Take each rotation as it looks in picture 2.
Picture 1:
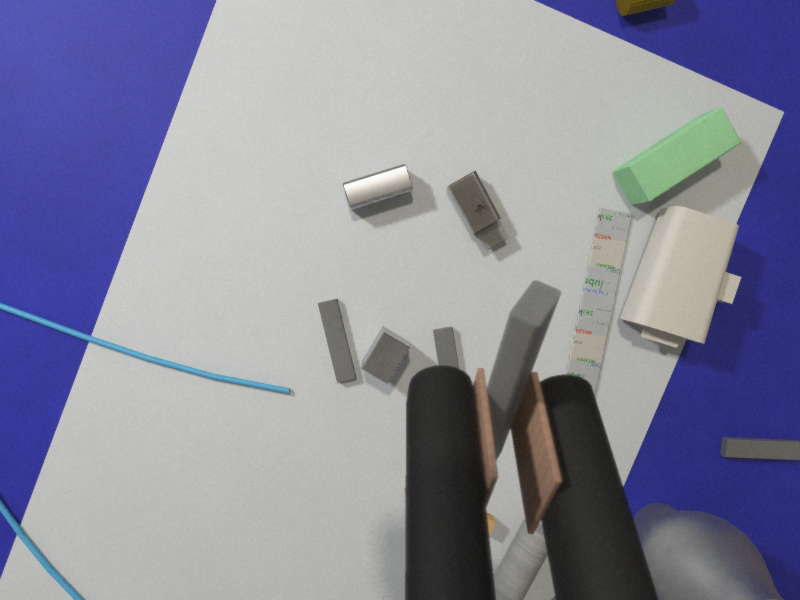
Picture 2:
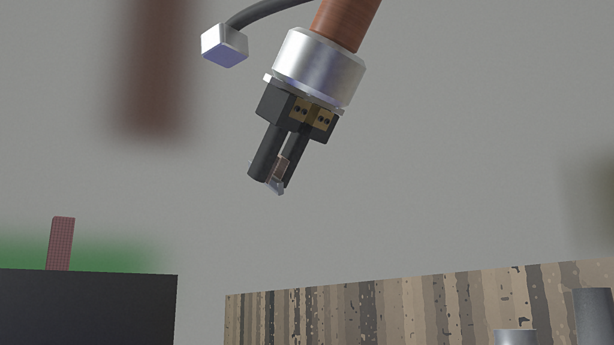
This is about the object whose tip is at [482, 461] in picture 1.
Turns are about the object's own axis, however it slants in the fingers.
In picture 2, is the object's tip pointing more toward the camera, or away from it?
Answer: toward
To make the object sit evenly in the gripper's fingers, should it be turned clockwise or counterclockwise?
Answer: clockwise
